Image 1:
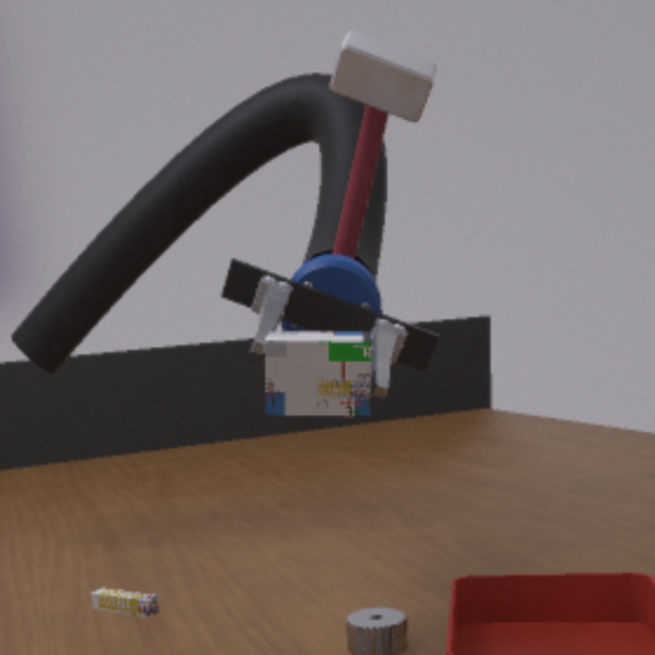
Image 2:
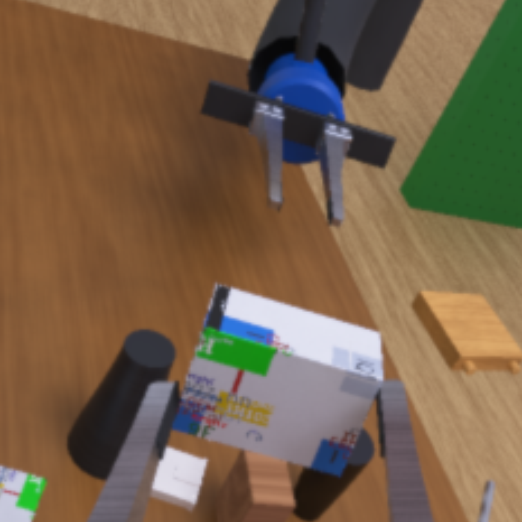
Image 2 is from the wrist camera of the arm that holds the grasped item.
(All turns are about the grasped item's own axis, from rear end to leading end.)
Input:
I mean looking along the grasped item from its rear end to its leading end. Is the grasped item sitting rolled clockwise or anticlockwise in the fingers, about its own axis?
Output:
clockwise
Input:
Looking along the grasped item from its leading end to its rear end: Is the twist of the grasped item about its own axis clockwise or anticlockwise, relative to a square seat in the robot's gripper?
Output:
anticlockwise
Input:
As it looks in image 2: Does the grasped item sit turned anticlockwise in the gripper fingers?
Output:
no
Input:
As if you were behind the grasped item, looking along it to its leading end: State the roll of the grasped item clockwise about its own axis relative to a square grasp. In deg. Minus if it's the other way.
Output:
+19.6
